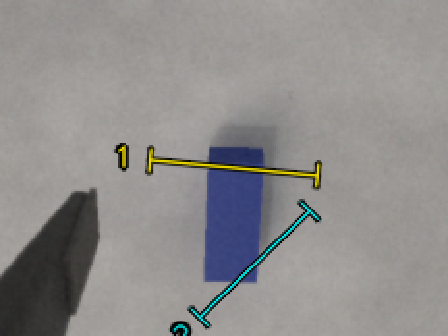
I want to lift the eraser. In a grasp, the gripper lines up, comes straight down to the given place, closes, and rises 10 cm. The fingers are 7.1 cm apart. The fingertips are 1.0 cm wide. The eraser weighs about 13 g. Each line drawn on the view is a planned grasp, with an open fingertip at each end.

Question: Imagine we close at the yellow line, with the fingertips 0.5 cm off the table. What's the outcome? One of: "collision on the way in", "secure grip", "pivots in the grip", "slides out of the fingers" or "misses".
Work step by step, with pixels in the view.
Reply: Open fingertips: (149, 160) and (317, 175)
Way in: clear.
The fingers overlap it by 0.8 cm from their tips.
Width at the pads: 2.3 cm
Once gripped, the pads press on it about 5° from head-on.
Weight: about 13 g
Center of mass: (233, 214), 2.2 cm horizontally from the middle of where it's gripped
The pads can hold that.
Answer: secure grip
